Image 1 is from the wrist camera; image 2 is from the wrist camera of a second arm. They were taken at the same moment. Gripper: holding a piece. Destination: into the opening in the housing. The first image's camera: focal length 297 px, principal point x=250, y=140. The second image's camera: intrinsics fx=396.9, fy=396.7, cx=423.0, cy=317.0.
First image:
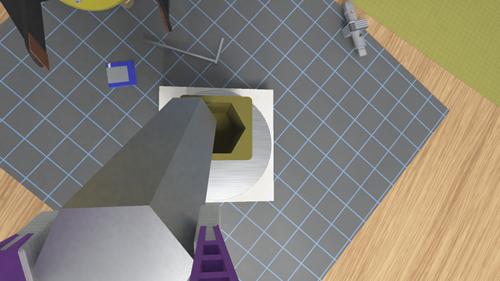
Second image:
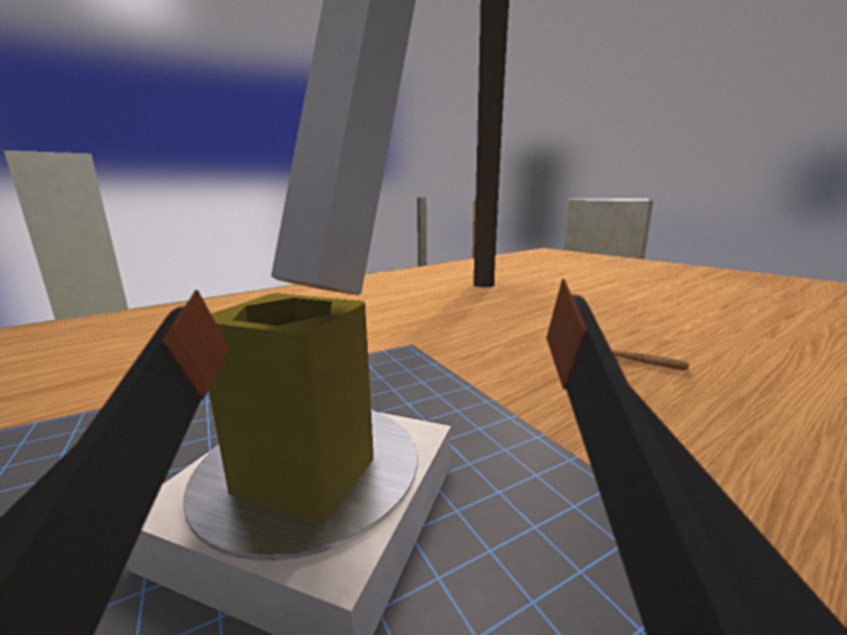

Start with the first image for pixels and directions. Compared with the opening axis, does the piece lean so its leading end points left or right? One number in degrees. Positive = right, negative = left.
4

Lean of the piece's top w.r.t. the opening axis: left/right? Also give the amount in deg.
left, 4°

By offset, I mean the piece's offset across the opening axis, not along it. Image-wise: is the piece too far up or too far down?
Too far up

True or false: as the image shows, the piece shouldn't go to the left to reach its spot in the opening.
True

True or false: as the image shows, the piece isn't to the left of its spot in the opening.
False

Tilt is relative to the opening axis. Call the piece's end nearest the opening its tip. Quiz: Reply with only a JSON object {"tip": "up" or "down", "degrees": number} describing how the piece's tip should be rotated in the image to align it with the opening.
{"tip": "down", "degrees": 21}

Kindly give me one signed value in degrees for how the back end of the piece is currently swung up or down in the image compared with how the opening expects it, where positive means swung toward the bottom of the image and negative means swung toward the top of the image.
+21°

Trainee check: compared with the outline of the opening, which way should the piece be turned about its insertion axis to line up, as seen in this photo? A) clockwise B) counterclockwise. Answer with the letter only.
A

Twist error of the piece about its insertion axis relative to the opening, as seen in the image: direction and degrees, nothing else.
counterclockwise 2°
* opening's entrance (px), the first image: x=216, y=127
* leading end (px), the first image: x=188, y=121
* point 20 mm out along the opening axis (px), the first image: x=217, y=124
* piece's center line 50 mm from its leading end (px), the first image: x=176, y=145
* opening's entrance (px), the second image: x=285, y=310
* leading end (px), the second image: x=317, y=286
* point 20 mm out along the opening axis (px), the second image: x=280, y=263
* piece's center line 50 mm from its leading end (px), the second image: x=341, y=163
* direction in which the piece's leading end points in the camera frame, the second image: [-0.18, 0.98, -0.02]
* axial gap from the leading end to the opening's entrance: 12 mm
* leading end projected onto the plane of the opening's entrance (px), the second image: x=320, y=316
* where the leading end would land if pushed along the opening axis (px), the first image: x=189, y=123
